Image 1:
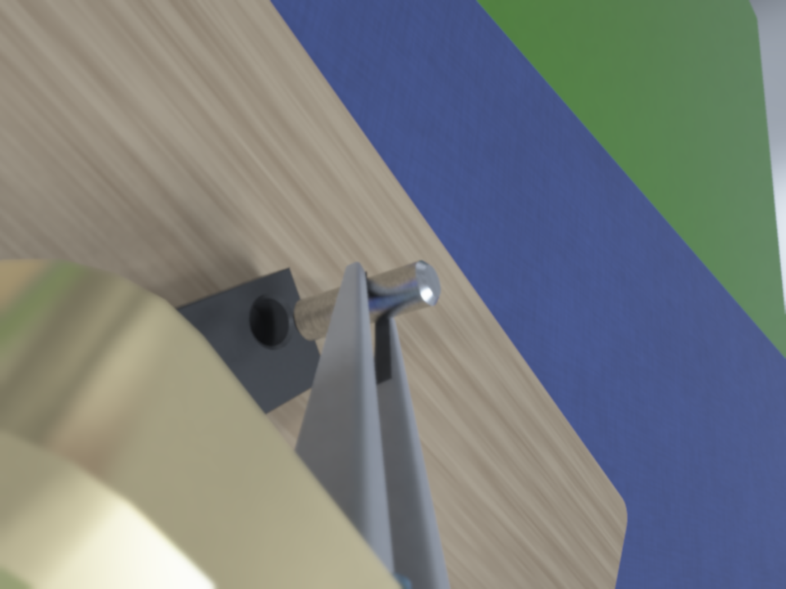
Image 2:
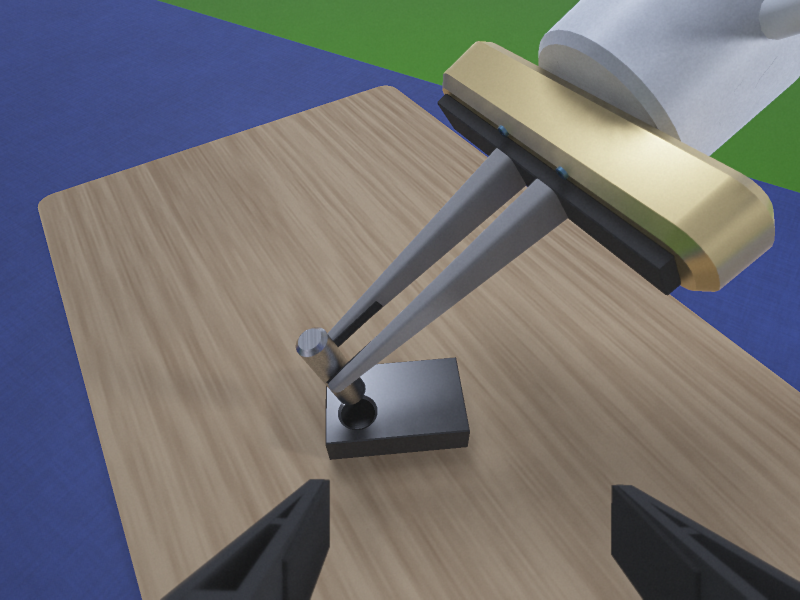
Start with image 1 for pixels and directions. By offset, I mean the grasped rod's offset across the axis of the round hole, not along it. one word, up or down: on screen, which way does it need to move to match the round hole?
up
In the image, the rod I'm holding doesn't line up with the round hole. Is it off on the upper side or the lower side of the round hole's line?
lower
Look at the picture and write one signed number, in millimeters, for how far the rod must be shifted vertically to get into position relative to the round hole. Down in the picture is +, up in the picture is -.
-1.9 mm
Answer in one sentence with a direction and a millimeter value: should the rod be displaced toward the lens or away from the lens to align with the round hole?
It should be displaced 1.1 mm toward the lens.
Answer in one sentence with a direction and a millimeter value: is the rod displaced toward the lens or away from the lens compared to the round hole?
It is displaced 1.1 mm away from the lens.
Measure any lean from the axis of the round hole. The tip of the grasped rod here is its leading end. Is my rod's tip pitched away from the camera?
No.
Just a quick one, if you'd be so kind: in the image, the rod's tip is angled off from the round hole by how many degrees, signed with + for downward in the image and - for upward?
+5°
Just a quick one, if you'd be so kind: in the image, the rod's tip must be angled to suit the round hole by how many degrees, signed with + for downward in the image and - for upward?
-5°
